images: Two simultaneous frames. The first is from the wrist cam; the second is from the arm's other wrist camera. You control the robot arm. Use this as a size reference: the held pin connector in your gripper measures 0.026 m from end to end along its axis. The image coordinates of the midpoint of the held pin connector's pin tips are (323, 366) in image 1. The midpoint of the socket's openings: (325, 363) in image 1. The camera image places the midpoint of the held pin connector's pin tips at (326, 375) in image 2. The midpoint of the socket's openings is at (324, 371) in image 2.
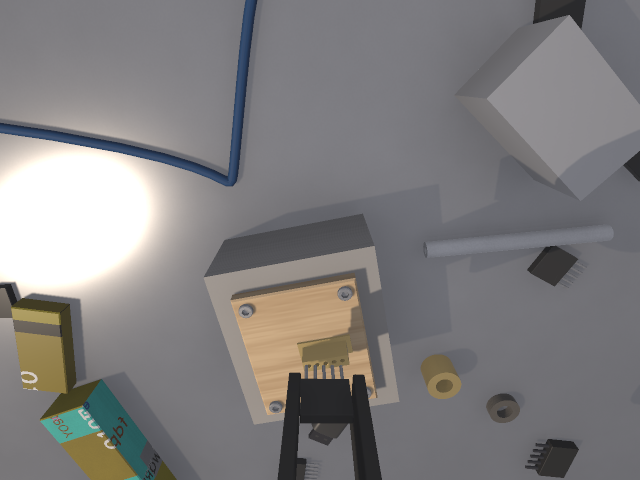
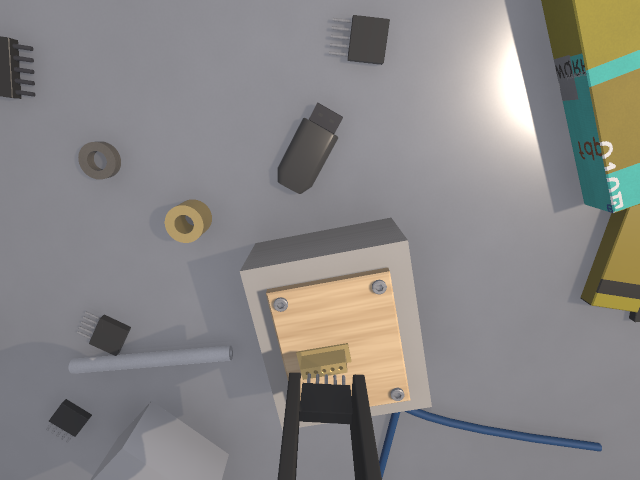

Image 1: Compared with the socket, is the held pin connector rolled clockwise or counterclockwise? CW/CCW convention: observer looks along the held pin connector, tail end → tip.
clockwise

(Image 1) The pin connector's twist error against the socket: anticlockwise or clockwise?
The twist error is clockwise.
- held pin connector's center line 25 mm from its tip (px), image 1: (326, 417)

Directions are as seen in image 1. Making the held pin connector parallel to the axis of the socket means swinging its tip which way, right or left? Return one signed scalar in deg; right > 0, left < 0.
+1

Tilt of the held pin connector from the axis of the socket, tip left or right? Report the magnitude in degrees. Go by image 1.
left, 1°
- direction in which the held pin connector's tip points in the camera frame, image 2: [0.04, -0.22, 0.97]
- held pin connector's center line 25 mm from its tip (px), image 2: (325, 416)
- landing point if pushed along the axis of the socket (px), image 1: (323, 362)

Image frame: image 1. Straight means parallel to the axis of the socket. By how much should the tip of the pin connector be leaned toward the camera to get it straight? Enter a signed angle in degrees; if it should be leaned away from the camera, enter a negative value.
-3°
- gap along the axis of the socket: 2 mm
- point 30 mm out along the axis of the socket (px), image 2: (324, 424)
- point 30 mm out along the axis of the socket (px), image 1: (328, 423)
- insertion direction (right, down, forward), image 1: [-0.01, -0.37, 0.93]
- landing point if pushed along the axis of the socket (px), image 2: (326, 372)
